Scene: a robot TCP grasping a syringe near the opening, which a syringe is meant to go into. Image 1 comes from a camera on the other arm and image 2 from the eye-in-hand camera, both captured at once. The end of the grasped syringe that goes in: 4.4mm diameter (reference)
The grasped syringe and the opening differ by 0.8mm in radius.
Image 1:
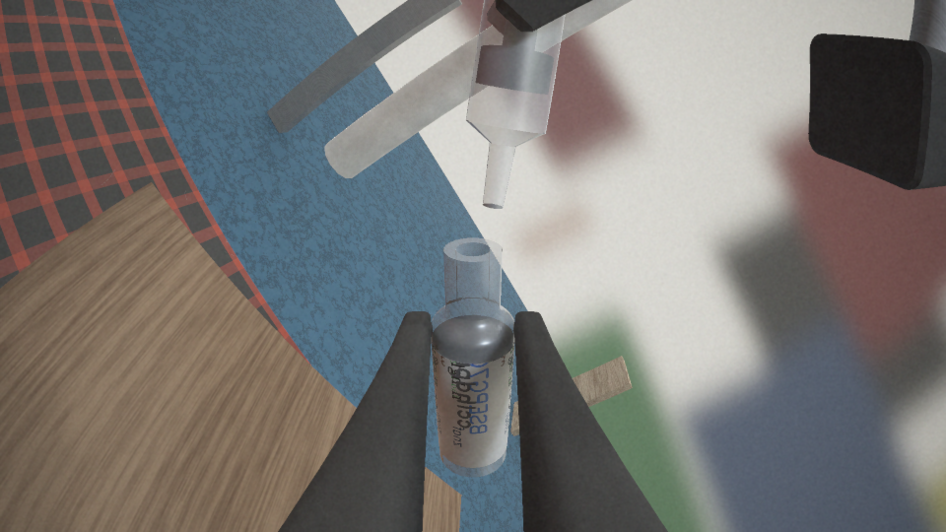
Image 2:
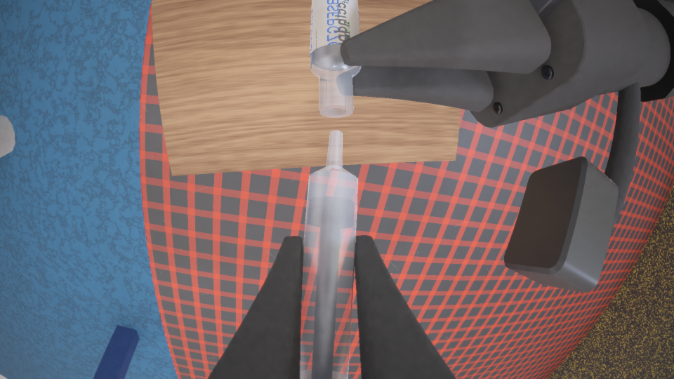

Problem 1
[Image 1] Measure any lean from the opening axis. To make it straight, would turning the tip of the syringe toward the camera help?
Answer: No

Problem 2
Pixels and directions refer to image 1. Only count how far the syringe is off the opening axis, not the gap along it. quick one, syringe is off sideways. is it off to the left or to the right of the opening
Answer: to the right

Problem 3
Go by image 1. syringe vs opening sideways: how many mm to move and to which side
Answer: 3.3 mm, left

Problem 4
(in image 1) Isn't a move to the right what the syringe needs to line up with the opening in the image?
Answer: No

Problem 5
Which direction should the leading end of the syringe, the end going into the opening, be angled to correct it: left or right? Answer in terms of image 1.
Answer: right
